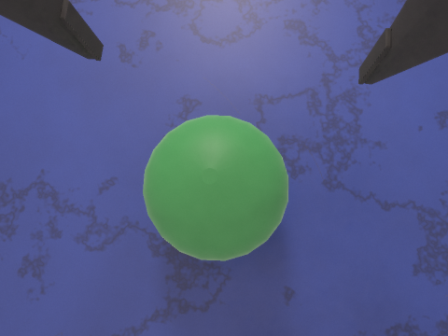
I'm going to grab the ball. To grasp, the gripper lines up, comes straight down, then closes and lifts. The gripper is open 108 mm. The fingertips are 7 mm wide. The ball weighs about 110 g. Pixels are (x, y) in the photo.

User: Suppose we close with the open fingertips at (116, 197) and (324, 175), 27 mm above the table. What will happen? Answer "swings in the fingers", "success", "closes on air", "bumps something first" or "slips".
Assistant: success
